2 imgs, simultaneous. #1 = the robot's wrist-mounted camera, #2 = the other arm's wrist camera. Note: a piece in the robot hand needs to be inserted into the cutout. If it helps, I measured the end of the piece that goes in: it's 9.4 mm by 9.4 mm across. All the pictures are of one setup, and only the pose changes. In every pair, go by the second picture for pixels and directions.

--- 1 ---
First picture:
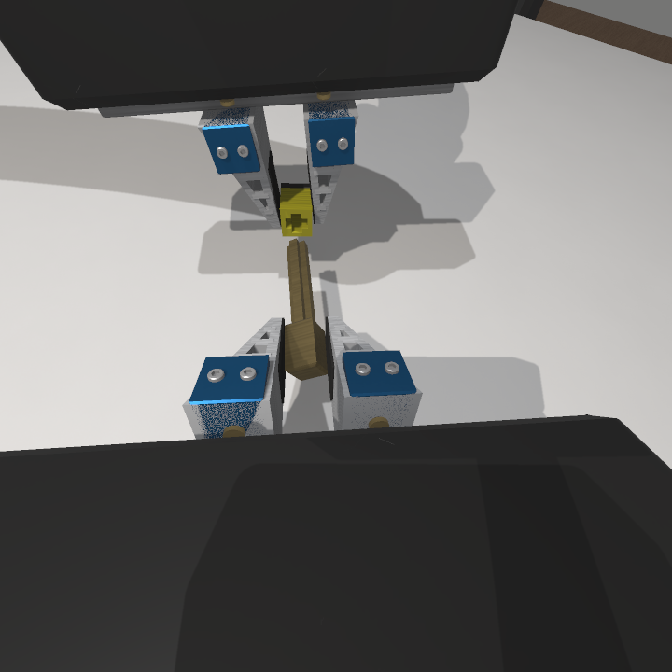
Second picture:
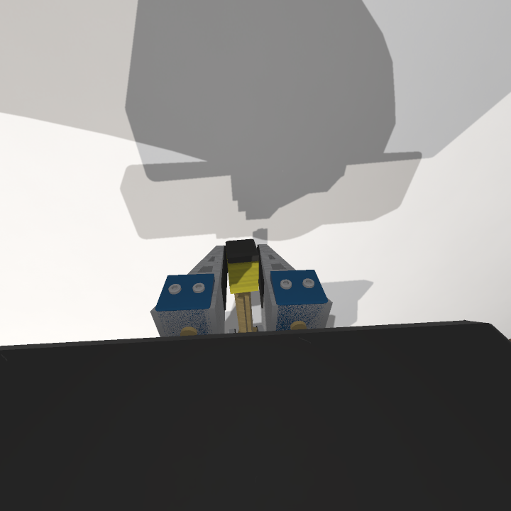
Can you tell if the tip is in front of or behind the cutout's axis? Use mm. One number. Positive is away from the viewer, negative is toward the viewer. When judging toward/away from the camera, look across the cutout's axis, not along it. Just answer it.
4.4
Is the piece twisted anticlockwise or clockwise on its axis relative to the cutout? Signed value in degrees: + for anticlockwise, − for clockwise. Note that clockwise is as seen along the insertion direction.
24
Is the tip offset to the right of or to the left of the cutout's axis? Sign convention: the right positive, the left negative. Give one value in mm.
-0.5
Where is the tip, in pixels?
(242, 292)
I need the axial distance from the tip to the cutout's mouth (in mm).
11.0 mm

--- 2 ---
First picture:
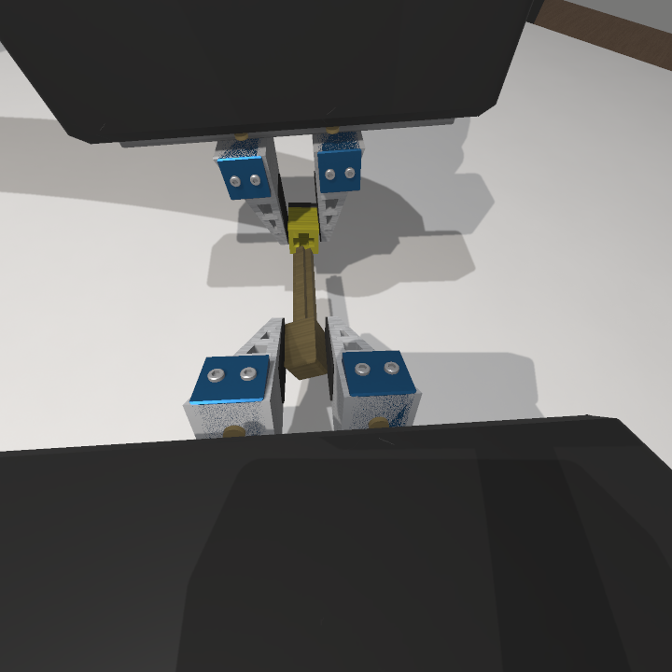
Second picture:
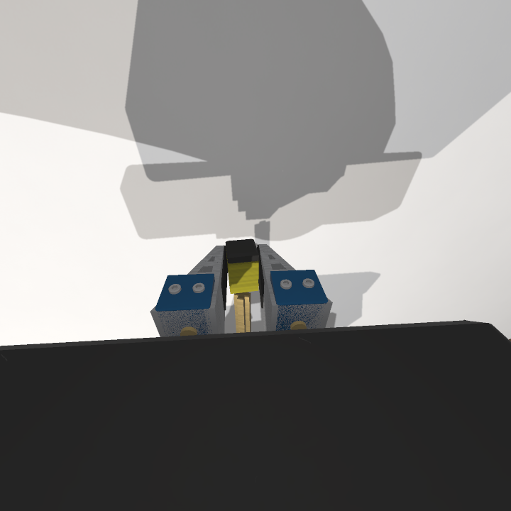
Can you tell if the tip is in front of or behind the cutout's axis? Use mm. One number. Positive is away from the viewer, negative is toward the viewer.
0.1
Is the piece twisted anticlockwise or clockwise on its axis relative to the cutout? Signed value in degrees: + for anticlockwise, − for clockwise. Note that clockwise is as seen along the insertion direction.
23
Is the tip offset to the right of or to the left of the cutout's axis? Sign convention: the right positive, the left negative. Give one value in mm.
-0.6
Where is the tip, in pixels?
(242, 293)
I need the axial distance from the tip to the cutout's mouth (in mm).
7.8 mm
